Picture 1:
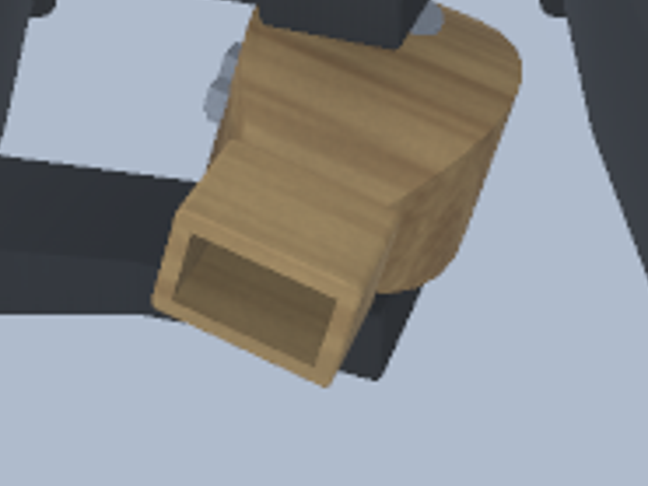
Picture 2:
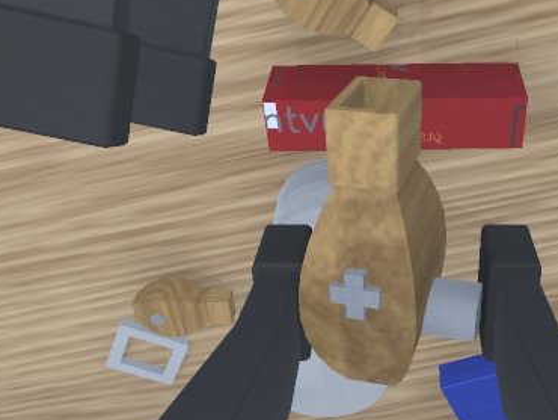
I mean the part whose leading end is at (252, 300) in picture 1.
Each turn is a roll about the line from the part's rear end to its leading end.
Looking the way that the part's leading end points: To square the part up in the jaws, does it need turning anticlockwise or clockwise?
clockwise
